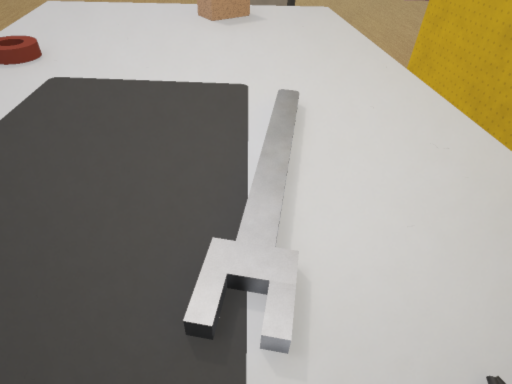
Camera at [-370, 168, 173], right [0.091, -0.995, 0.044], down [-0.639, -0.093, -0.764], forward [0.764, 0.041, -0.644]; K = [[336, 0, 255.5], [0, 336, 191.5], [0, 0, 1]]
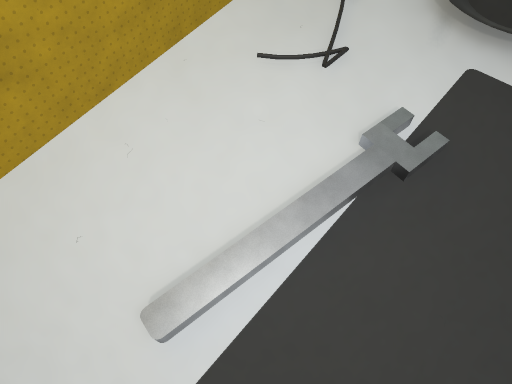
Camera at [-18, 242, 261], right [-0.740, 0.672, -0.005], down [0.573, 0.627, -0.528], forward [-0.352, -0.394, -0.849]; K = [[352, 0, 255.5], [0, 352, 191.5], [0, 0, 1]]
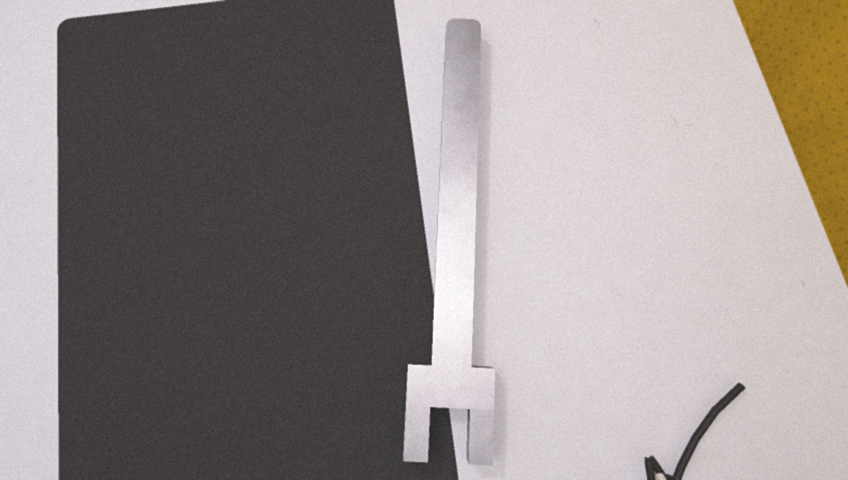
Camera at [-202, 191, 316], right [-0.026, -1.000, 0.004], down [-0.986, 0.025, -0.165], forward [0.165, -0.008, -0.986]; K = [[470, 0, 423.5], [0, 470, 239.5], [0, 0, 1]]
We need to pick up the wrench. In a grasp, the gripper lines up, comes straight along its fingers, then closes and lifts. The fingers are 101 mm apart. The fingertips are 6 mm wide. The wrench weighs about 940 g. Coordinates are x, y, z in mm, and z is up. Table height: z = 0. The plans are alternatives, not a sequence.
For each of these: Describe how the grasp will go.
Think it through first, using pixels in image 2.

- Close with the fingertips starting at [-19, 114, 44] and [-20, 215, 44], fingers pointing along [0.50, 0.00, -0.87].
Open fingertips: [131, 242] and [229, 365]
Their height above the table: 44 mm
Way in: clear.
Between the pads: nothing. They close 32 mm short of it.
Answer: The fingers miss it, and close on air.

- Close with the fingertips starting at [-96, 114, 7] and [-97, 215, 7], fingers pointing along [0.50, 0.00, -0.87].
Open fingertips: [224, 203] and [314, 291]
Their height above the table: 7 mm
Way in: clear.
The fingers overlap it by 11 mm from their tips.
Width at the pads: 24 mm
Once gripped, the pads press on it about 5° from head-on.
Weight: about 940 g
Center of mass: [320, 203]
That's more twist than the pads can resist.
Answer: It swings in the fingers, since they grip too far from its center of mass.

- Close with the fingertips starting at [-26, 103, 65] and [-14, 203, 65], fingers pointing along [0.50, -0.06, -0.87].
Open fingertips: [121, 211] and [202, 351]
Their height above the table: 65 mm
Way in: clear.
Between the pads: nothing. They close 56 mm short of it.
Answer: The fingers miss it, and close on air.

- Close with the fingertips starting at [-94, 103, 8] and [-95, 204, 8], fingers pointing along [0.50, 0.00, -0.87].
Open fingertips: [213, 195] and [300, 282]
Their height above the table: 8 mm
Way in: clear.
The fingers overlap it by 9 mm from their tips.
Width at the pads: 26 mm
Once gripped, the pads press on it about 10° from head-on.
Weight: about 940 g
Center of mass: [320, 203]
That's more twist than the pads can resist.
Answer: It swings in the fingers, since they grip too far from its center of mass.

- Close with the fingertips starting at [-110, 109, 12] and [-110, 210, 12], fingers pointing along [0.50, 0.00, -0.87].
Open fingertips: [232, 186] and [322, 272]
Their height above the table: 12 mm
Way in: clear.
The fingers overlap it by 5 mm from their tips.
Width at the pads: 25 mm
Once gripped, the pads press on it about 5° from head-on.
Weight: about 940 g
Center of mass: [320, 203]
That's more twist than the pads can resist.
Answer: It swings in the fingers, since they grip too far from its center of mass.

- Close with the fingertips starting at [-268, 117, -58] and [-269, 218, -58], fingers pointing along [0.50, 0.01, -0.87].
Open fingertips: [344, 146] and [419, 200]
Their height above the table: -58 mm
Way in: a finger hits the table at [377, 92].
Answer: A finger hits the table on the way in.
